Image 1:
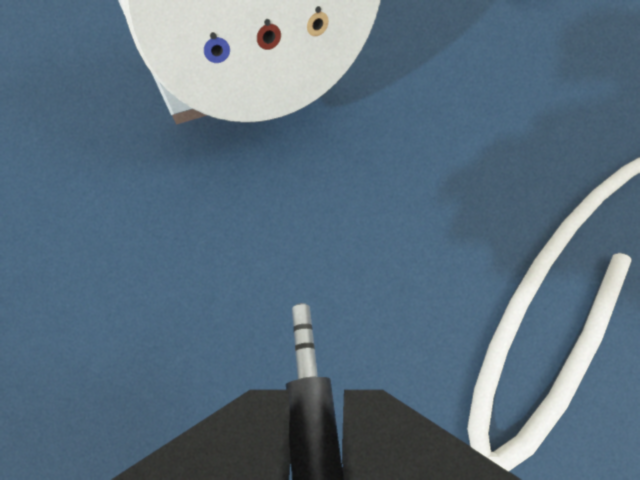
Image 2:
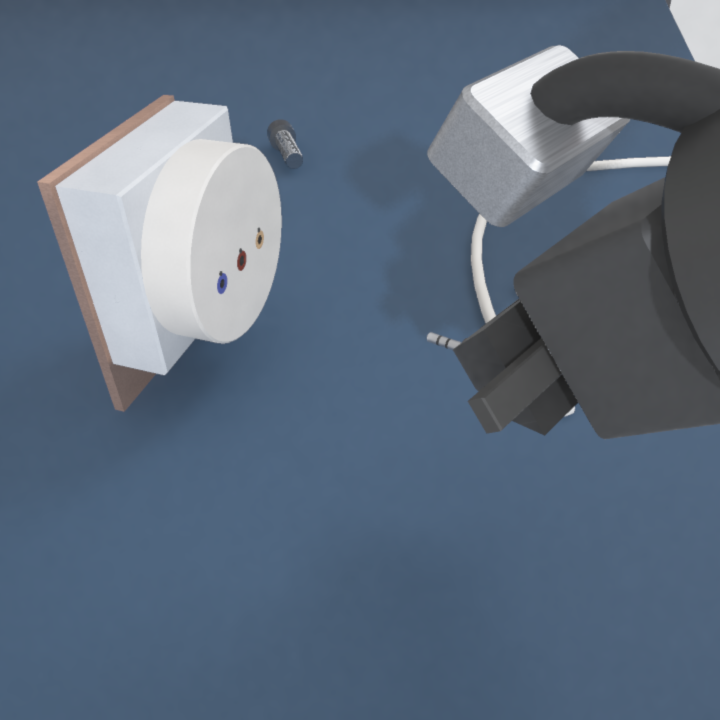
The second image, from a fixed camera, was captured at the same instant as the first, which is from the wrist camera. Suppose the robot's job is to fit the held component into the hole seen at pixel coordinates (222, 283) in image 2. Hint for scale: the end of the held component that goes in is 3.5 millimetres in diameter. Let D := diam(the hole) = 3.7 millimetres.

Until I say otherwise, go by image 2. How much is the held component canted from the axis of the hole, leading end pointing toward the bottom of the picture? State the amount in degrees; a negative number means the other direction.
-7

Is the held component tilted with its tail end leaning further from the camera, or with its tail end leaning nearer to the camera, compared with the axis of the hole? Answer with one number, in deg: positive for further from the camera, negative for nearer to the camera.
-16

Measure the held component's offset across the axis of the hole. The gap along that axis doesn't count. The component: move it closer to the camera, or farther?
Farther

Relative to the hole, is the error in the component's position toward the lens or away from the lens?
Toward the lens

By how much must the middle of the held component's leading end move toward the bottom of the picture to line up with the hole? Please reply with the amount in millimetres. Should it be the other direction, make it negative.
-5.4

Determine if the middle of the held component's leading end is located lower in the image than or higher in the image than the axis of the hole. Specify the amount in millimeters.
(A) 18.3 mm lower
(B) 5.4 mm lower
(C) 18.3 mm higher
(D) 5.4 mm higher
B
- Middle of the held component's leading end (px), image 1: (300, 305)
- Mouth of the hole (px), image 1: (217, 50)
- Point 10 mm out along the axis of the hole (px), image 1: (226, 70)
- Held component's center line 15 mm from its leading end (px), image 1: (308, 388)
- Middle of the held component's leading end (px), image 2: (428, 336)
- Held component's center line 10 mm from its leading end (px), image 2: (453, 345)
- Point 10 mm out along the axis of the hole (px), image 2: (245, 287)
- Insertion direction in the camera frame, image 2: [-0.94, -0.19, 0.28]
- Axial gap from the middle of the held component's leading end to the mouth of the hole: 83.0 mm
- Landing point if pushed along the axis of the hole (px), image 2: (213, 296)
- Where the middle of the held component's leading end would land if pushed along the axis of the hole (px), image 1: (193, 59)

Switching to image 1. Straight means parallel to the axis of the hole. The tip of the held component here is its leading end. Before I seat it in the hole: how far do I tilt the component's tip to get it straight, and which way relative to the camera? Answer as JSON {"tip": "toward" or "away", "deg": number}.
{"tip": "toward", "deg": 7}

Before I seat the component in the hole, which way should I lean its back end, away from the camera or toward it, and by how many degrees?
Away from the camera, by 7 degrees.
